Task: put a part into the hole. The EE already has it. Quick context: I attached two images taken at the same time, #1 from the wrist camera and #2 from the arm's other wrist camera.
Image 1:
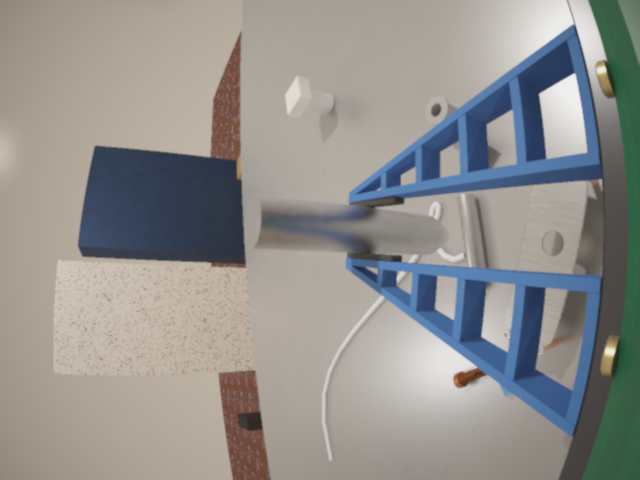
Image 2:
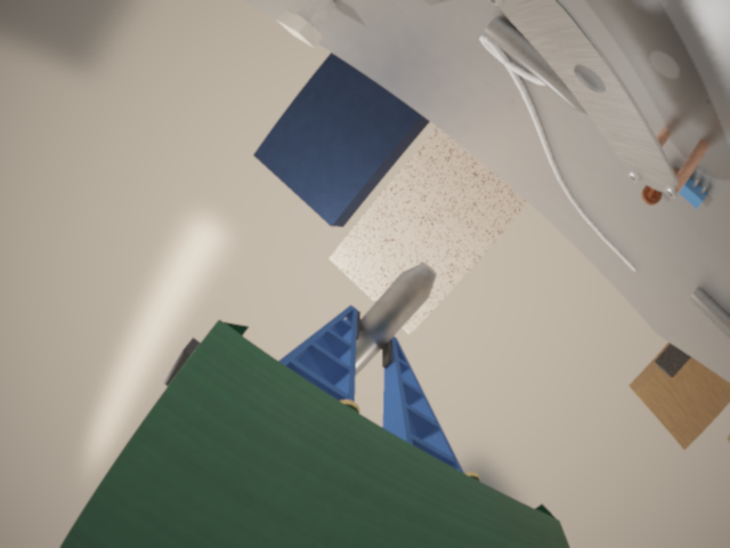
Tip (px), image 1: (442, 236)
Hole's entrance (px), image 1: (552, 243)
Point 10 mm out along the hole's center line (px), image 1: (545, 242)
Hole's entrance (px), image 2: (589, 79)
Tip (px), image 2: (430, 268)
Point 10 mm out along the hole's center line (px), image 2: (574, 98)
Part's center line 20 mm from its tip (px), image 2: (393, 309)
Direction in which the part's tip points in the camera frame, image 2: [0.62, -0.74, -0.27]
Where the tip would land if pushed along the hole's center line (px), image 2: (585, 84)
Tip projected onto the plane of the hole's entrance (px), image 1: (544, 246)

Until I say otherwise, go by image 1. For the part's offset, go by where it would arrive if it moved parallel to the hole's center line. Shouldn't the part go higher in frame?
Yes

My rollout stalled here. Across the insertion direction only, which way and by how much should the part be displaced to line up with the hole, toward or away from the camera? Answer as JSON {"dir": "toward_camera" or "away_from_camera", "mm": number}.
{"dir": "toward_camera", "mm": 5.0}

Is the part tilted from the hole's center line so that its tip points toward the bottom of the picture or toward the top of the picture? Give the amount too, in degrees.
0 degrees
